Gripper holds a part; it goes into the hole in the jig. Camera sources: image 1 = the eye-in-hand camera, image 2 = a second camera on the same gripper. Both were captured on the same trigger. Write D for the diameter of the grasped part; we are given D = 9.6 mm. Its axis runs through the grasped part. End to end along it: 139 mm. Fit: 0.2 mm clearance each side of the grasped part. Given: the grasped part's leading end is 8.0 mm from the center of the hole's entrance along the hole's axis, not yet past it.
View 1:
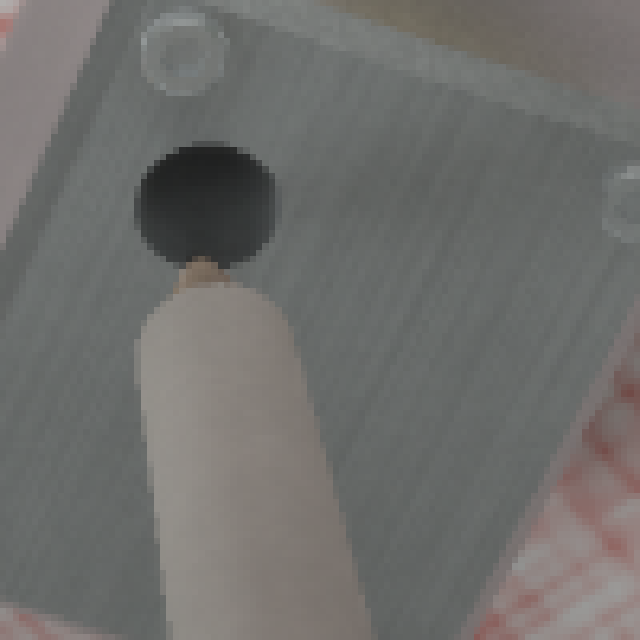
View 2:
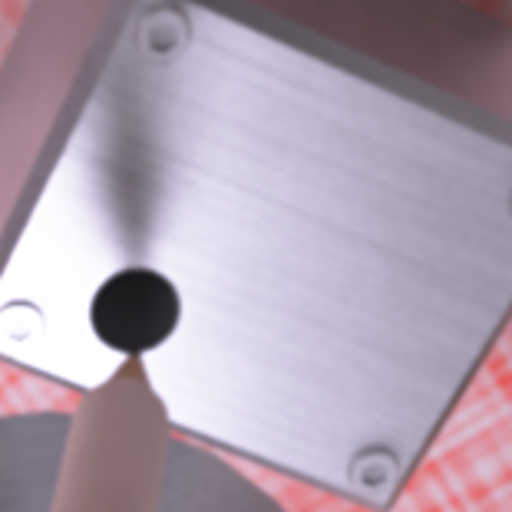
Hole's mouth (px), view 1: [207, 207]
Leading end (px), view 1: [197, 257]
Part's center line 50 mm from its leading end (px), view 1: [259, 575]
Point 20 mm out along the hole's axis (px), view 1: [216, 352]
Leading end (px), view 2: [135, 351]
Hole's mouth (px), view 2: [134, 311]
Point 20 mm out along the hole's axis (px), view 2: [150, 394]
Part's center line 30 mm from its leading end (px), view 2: [111, 473]
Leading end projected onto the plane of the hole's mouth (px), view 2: [129, 319]
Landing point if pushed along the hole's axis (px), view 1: [194, 202]

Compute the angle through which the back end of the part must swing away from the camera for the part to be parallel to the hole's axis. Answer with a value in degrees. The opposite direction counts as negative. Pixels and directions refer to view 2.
5

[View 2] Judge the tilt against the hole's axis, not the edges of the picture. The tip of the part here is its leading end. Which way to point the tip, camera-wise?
Toward the camera.

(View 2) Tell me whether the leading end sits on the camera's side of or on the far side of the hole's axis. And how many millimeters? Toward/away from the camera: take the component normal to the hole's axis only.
Far side, 1 mm

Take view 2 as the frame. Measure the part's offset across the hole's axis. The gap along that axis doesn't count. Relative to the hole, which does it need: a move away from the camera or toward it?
toward

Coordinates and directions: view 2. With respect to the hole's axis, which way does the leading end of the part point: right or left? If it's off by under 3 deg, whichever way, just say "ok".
Right

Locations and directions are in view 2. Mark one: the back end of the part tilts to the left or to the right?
left
